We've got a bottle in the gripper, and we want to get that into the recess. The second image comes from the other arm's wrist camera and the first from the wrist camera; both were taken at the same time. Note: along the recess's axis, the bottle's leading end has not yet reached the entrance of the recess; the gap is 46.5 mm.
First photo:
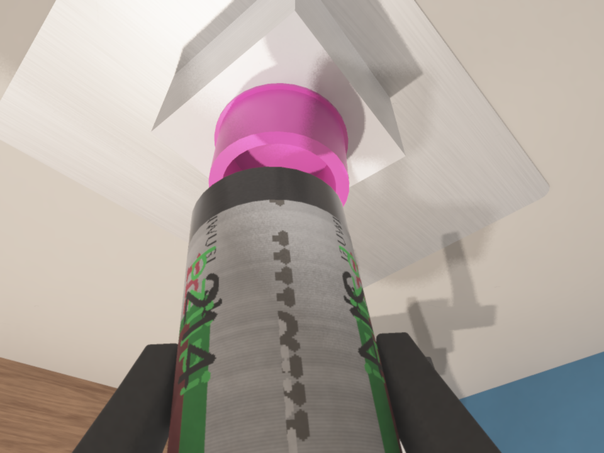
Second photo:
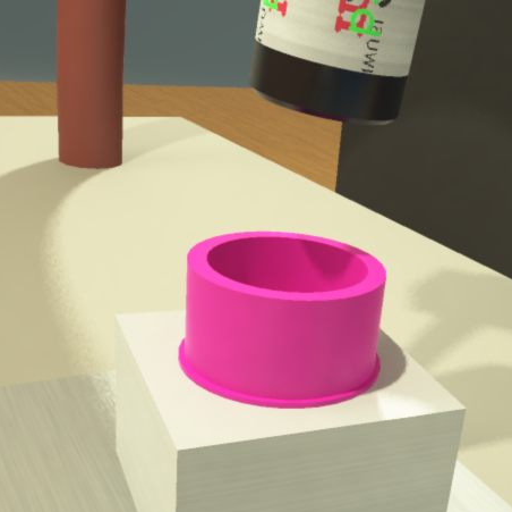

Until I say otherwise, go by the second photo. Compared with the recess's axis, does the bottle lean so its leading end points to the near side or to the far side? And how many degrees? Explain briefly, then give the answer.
If it were straight, the bottle would be seen about 81° from end-on
It's seen about 80° from end-on
Its tail end leans 81 - 80 = 1° to the near side, so its leading end points to the far side
=> 1° to the far side

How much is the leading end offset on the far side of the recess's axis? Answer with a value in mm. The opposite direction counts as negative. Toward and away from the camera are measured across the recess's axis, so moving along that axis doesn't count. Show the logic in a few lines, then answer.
The second photo: leading end at [323, 104], recess at [288, 262]
The first photo: leading end at [268, 221], recess at [279, 190]
Let g be the gap along the axis, d the offset away from the second photo's camera, and s the offset to the right in the second photo
s ≈ 7.0 mm
In the second photo it looks 53.1 mm out along the axis: 0.94 g + 0.33 d = 53.1
In the first photo it looks 10.5 mm out along the axis: 0.68 g - 0.69 d - 0.25 s = 10.5
Solving: g = 46.6 mm, d = 28.2 mm
=> 28.2
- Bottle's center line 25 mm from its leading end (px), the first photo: [273, 283]
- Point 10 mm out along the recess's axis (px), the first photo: [278, 205]
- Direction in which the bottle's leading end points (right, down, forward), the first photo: [-0.10, -0.73, 0.67]
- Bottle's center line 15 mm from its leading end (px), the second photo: [332, 57]
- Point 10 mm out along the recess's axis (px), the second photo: [291, 232]
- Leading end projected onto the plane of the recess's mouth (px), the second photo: [311, 238]
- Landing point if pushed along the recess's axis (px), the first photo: [274, 138]
